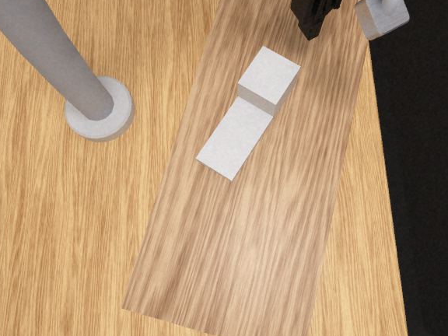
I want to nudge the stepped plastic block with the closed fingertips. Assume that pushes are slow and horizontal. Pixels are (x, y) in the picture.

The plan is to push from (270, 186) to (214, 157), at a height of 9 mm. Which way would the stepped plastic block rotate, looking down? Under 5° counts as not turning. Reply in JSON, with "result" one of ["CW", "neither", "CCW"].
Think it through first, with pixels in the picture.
In the picture, it goes mostly left.
The center of mass is at (258, 99).
The push's line passes below the center of mass.
Pushing left, below the center of mass, turns it clockwise.
Answer: {"result": "CW"}
